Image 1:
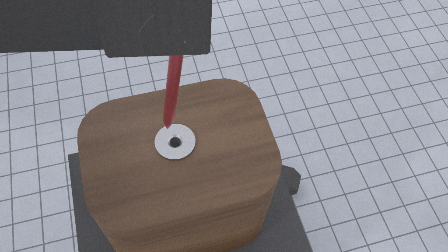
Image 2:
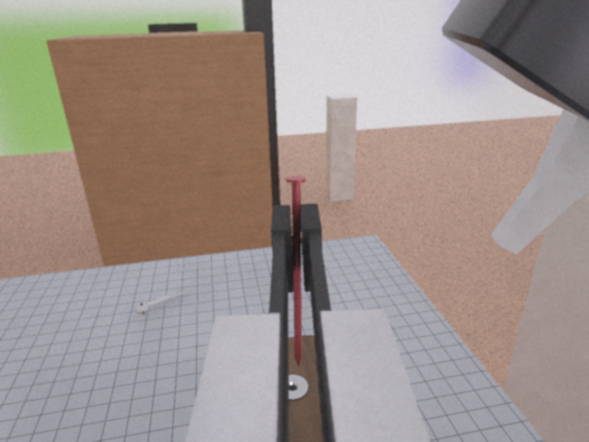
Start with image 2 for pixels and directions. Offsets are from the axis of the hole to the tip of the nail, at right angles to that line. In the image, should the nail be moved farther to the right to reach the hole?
No

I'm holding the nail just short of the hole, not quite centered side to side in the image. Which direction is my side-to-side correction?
Leftward.

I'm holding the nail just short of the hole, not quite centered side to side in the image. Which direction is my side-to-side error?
Rightward.

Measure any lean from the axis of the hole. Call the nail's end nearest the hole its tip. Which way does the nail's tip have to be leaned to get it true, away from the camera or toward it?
Away

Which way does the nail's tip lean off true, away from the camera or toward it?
Toward

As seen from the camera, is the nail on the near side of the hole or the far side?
near

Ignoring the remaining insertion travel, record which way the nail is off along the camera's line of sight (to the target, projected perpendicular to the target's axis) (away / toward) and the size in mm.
Toward, 1.5 mm
